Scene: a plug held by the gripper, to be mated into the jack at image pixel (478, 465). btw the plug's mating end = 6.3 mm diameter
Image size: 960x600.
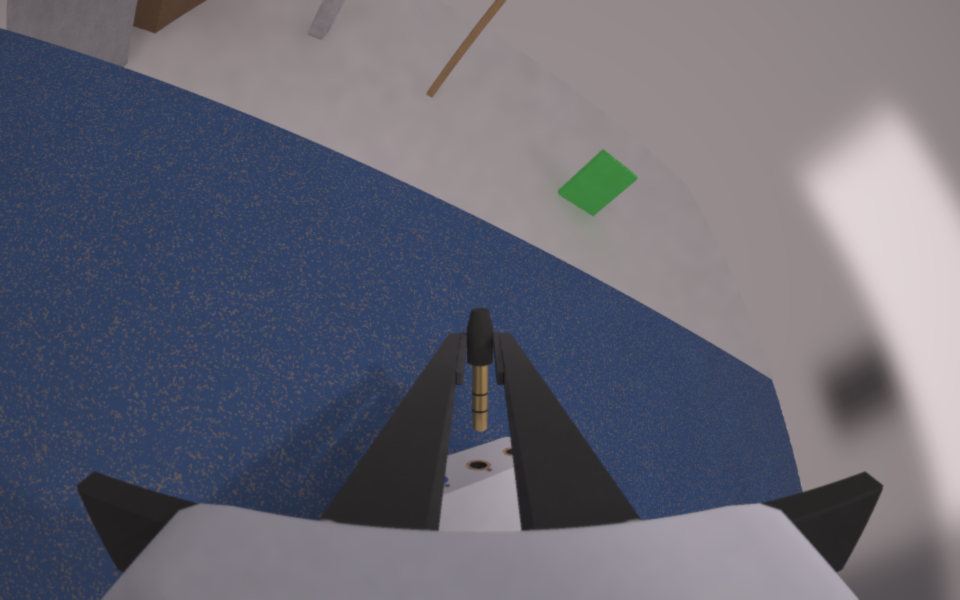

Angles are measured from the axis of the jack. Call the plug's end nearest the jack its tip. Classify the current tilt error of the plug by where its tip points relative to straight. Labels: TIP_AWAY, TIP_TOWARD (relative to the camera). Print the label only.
TIP_AWAY

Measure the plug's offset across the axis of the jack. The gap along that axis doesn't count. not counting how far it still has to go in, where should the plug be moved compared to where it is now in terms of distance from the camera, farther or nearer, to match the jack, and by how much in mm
nearer, 14 mm

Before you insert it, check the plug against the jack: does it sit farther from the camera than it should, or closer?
Farther
